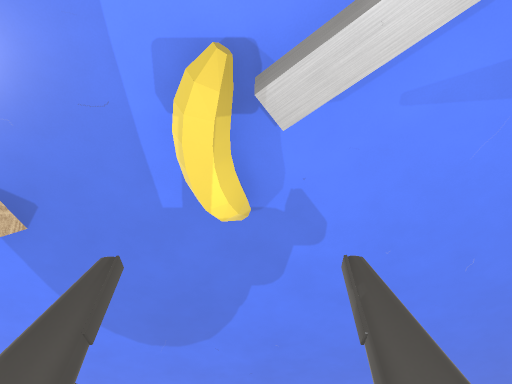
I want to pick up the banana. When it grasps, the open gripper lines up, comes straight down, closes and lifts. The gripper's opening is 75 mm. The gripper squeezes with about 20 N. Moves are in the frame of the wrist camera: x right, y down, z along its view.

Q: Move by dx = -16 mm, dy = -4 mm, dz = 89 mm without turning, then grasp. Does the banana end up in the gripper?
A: No

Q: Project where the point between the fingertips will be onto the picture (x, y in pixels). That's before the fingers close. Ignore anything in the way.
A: (216, 224)

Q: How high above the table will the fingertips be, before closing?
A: 15 mm

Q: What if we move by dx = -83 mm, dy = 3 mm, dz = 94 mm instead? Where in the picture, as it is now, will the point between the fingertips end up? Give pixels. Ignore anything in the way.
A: (111, 233)

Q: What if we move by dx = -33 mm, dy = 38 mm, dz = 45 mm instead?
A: (169, 321)

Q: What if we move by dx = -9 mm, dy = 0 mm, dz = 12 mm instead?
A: (211, 254)
